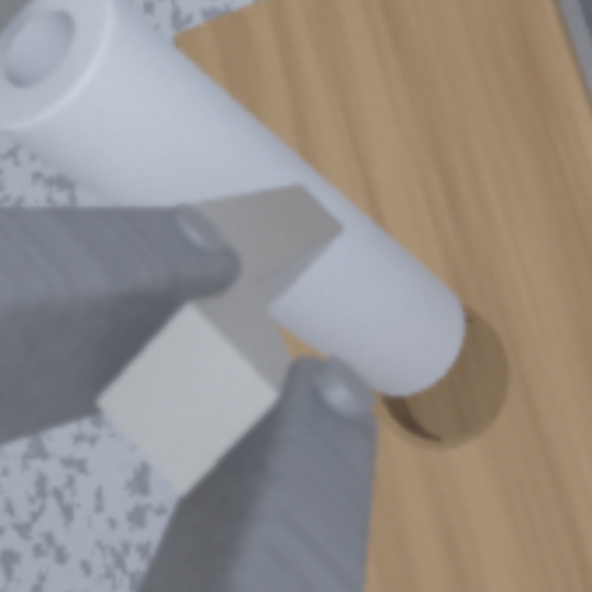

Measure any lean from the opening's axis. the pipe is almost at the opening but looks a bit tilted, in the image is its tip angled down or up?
its tip is angled down.

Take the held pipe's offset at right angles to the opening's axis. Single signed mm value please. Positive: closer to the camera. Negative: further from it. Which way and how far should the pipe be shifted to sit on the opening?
3.7

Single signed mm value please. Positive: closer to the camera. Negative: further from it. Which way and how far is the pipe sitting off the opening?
-3.7

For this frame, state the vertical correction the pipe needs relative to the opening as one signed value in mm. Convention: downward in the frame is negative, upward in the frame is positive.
-3.8 mm

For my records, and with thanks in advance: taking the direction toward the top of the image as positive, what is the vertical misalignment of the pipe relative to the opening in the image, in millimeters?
+3.8 mm

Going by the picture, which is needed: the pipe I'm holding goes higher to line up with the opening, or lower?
lower

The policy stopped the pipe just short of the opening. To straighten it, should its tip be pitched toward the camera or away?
Its tip should be pitched away from the camera.

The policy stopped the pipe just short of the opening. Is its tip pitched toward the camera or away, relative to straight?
Its tip is pitched toward the camera.

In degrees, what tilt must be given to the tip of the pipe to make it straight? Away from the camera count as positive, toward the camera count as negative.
+17°
